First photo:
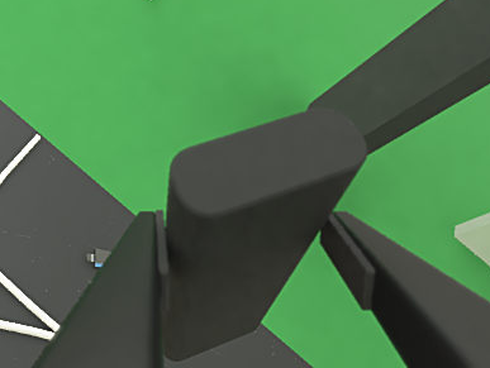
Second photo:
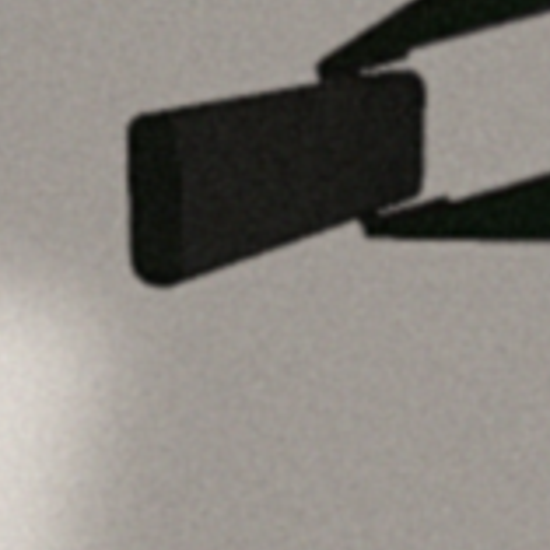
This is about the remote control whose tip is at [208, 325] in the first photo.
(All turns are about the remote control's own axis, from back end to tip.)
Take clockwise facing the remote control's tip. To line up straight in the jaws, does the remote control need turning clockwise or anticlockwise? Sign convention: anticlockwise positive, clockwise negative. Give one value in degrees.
19
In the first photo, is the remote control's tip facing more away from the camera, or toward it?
Away
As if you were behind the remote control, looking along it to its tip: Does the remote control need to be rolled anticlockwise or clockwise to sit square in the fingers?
Clockwise
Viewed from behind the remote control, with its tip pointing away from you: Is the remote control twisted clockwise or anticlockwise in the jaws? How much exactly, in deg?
19 degrees anticlockwise
